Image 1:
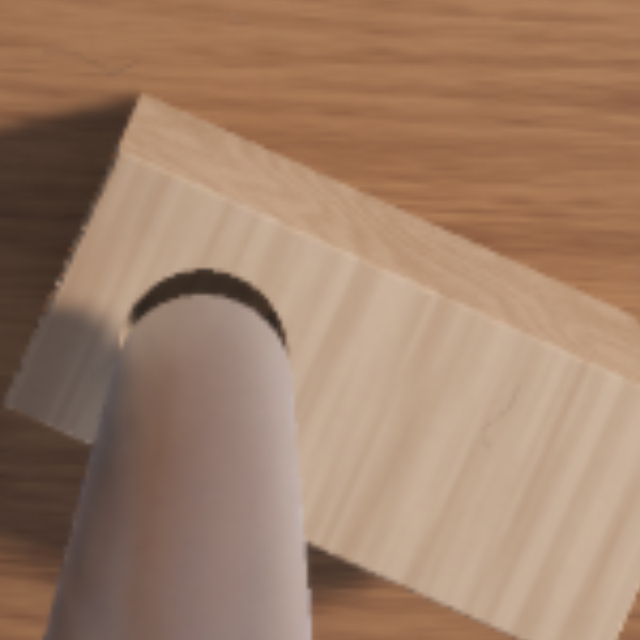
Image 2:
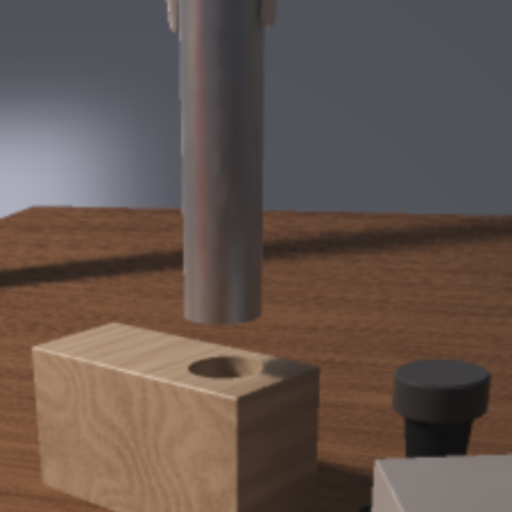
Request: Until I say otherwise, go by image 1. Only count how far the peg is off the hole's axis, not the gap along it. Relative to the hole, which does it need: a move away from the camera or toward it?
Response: away
